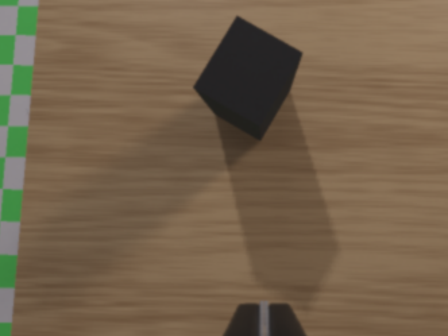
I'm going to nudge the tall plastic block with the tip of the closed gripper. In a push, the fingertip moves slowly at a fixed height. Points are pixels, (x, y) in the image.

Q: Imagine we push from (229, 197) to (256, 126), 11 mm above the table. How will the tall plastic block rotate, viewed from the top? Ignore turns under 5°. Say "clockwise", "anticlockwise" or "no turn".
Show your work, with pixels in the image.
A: In the image, it goes mostly up.
The center of mass is at (250, 89). Projected to the push's height, it's at (252, 99).
The push's line passes right of the center of mass.
Pushing up, right of the center of mass, turns it counterclockwise.
Answer: anticlockwise
